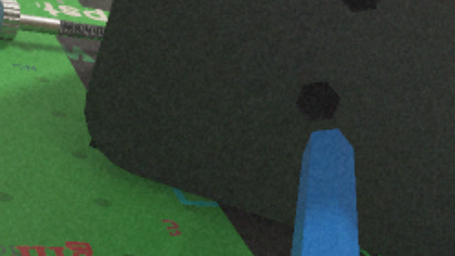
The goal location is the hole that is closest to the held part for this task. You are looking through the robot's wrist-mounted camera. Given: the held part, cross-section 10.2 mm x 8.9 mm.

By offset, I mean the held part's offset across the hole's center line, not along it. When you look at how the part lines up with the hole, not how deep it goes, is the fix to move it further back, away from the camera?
No
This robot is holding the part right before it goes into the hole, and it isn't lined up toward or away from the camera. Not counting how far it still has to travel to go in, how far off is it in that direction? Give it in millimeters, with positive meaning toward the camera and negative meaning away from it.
-3.3 mm
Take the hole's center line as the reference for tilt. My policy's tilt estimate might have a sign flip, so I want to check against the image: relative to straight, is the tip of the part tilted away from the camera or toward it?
The tip is tilted away from the camera.
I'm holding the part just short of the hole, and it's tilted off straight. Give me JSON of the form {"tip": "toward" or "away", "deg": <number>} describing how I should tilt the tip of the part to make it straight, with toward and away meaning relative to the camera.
{"tip": "toward", "deg": 3}
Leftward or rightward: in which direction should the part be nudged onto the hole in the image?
Leftward
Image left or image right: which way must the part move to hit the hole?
Image left
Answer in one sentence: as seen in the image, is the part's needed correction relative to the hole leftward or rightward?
Its needed correction is leftward.
